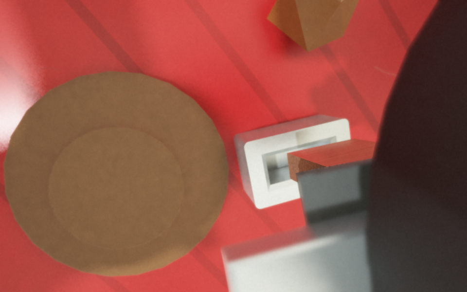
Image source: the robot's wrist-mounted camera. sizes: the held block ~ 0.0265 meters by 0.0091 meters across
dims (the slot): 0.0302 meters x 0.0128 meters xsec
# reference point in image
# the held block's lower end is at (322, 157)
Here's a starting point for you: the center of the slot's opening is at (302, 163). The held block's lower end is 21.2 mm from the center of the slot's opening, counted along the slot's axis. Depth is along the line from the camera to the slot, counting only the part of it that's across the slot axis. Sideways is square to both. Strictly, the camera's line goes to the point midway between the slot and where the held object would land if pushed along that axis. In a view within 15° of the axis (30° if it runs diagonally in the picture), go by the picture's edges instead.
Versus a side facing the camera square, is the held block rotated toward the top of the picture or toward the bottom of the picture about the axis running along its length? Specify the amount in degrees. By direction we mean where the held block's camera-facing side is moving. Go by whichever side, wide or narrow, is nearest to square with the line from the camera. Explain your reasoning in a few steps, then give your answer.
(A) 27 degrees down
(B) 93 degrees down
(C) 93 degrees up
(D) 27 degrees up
Across its leading end, its midline runs from (320, 145) to (323, 170)
Square to the camera, that would run from (326, 145) to (318, 170)
So it's rolled about 27° toward the bottom of the picture
=> A

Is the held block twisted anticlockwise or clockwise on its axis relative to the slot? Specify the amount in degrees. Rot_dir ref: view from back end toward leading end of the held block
3 degrees clockwise

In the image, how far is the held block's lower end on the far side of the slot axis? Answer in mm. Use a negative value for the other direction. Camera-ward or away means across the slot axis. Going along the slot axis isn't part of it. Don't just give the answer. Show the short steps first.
Leading end at (322, 157), slot at (302, 163)
Gap along the axis ≈ 21.2 mm
Pushed straight in, it lands at (298, 146)
Its miss has a component of 11.8 px nearer to the camera
Scale that way ≈ 2.14 px/mm
Offset = 11.8 / 2.14 = 5.5 mm
=> -5.5
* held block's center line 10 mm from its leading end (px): (338, 162)
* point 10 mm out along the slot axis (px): (313, 169)
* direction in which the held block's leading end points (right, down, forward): [-0.25, -0.12, 0.96]
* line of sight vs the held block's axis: 32 degrees
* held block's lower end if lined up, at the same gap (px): (327, 177)
